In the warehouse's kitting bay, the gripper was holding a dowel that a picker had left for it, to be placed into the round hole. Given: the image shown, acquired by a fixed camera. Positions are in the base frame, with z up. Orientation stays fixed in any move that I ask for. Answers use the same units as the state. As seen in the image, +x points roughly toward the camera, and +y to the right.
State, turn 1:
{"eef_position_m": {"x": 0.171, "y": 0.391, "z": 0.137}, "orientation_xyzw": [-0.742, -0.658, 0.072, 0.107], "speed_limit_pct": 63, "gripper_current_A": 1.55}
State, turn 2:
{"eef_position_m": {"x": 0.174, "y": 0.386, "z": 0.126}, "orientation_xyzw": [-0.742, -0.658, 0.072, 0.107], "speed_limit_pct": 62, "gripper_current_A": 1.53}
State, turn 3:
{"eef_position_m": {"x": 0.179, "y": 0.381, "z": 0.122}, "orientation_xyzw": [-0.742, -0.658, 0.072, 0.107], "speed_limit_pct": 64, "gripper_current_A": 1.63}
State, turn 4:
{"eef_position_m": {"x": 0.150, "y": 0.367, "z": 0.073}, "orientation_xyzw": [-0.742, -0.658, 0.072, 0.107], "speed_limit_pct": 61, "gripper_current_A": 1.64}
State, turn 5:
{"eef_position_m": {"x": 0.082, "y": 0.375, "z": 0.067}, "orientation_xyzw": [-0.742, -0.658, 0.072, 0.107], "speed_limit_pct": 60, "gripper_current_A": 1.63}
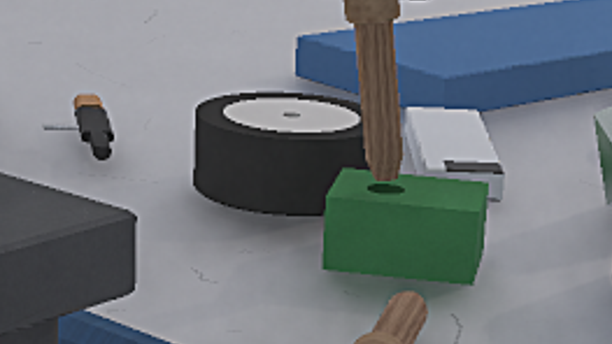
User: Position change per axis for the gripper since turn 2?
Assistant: {"x": -0.092, "y": -0.011, "z": -0.059}
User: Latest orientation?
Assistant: [-0.742, -0.658, 0.072, 0.107]
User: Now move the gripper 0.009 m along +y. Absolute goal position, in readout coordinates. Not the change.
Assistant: {"x": 0.082, "y": 0.384, "z": 0.067}
